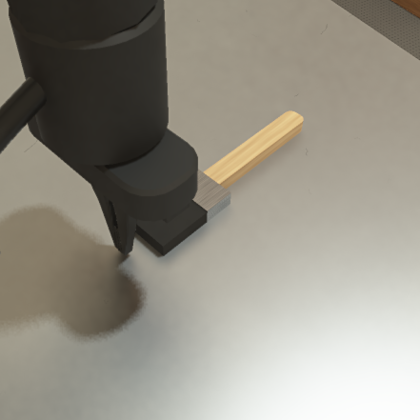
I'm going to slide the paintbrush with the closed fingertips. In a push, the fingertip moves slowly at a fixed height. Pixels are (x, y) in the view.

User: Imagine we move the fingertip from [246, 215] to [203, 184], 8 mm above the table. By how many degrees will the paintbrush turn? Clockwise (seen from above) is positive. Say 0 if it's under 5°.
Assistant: 14
